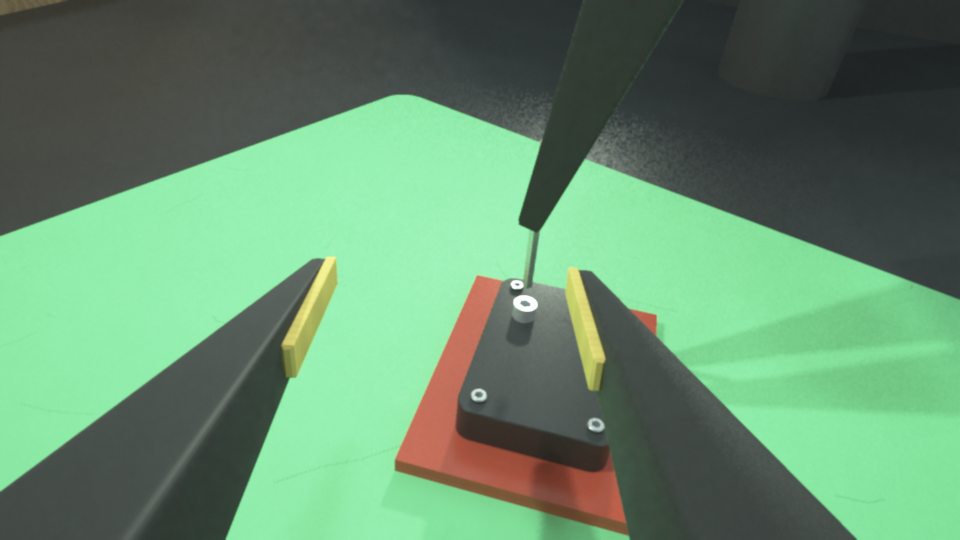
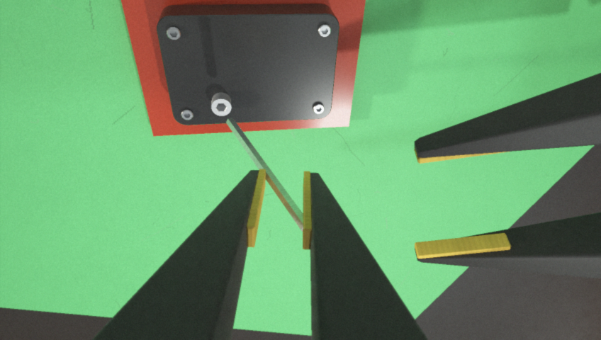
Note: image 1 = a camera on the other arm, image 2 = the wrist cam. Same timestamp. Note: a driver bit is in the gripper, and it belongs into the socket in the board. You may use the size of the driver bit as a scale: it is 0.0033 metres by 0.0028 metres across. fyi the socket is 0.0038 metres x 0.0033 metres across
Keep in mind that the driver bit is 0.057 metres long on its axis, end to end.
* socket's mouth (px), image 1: [525, 303]
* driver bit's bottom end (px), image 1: [527, 284]
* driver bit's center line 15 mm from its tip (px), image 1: [531, 254]
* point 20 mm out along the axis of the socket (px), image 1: [534, 250]
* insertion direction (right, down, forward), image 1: [-0.08, 0.81, 0.58]
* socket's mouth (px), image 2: [221, 107]
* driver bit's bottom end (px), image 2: [230, 121]
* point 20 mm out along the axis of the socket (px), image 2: [221, 138]
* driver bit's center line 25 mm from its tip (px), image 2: [257, 159]
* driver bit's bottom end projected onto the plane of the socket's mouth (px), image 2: [229, 107]
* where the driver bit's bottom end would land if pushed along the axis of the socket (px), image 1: [523, 309]
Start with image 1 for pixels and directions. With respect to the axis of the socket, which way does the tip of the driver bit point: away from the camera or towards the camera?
away
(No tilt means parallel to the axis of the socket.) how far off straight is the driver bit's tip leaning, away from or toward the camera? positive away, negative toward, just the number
+19°
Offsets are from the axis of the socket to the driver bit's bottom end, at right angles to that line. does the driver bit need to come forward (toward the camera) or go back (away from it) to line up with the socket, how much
back, 3.1 mm
